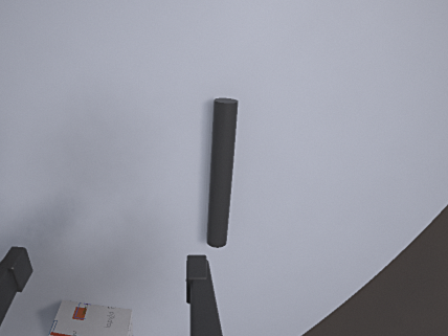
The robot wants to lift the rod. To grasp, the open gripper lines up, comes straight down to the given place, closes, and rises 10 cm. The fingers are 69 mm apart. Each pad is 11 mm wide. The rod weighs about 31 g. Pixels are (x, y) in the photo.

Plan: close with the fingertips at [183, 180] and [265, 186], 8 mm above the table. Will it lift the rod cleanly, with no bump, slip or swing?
Yes.
